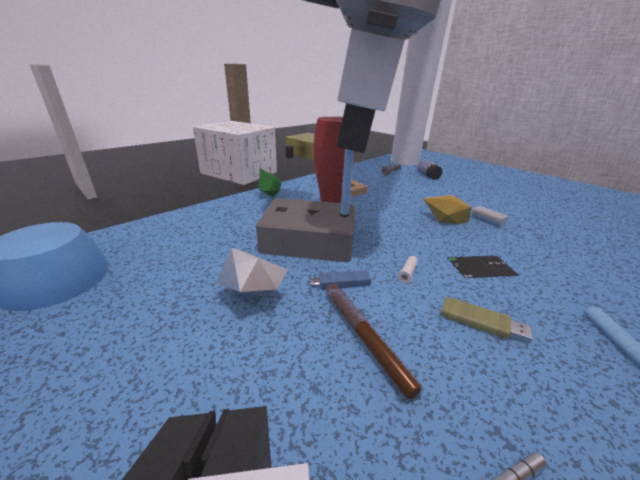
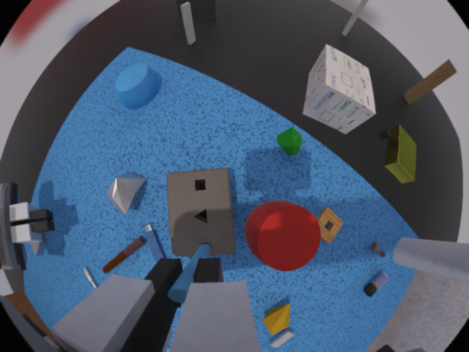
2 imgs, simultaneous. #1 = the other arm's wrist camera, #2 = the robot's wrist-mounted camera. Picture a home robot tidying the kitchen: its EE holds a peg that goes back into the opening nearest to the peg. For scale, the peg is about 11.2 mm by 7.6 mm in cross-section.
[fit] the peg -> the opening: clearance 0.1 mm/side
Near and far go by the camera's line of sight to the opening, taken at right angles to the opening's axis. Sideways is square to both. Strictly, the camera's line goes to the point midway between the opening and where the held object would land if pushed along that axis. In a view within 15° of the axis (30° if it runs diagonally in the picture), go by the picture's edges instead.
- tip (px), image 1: (344, 212)
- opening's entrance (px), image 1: (344, 214)
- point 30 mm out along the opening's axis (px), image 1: (346, 183)
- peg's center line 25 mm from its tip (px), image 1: (346, 186)
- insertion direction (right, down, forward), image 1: [-0.03, 0.87, 0.50]
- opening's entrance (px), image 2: (205, 247)
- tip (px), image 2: (205, 247)
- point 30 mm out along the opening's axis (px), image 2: (200, 256)
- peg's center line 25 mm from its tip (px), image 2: (201, 255)
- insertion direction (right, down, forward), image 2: [-0.06, 0.18, 0.98]
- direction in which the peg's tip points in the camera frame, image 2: [-0.07, 0.18, 0.98]
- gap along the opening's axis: 2 mm
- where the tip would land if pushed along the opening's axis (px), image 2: (205, 247)
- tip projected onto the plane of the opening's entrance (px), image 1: (344, 214)
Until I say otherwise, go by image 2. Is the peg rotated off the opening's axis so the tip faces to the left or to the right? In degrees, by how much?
0 degrees
